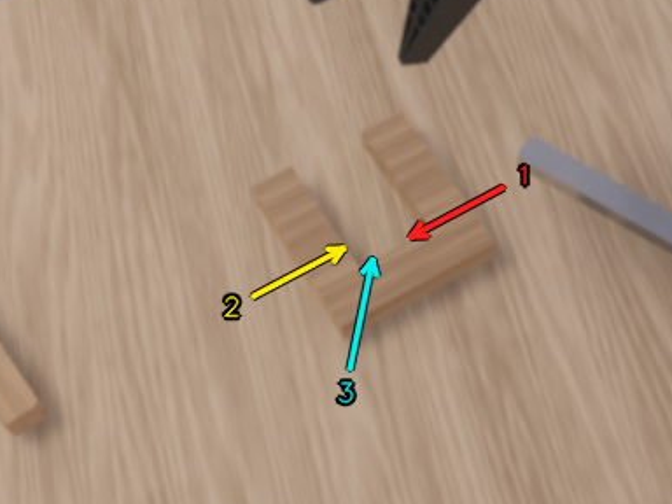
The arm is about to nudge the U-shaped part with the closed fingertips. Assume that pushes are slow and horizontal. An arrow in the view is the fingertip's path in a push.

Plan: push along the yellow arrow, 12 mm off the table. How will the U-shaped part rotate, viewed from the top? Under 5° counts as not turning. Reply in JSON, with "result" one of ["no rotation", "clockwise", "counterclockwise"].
{"result": "no rotation"}
